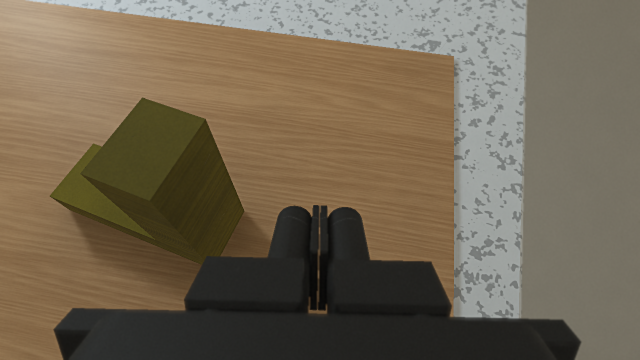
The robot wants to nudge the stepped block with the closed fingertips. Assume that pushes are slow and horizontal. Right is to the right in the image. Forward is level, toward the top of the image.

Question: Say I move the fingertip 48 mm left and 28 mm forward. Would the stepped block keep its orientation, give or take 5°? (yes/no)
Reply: no

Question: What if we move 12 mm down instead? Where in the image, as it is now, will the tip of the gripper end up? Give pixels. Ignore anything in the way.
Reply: (319, 243)

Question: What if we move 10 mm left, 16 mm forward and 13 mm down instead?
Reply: (292, 201)

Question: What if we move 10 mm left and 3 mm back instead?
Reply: (287, 238)

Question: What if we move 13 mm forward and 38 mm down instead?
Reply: (318, 234)

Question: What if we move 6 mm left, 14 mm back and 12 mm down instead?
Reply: (300, 284)

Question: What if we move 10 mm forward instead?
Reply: (319, 201)

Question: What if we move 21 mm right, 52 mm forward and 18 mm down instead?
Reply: (368, 129)

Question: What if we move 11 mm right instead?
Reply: (356, 230)
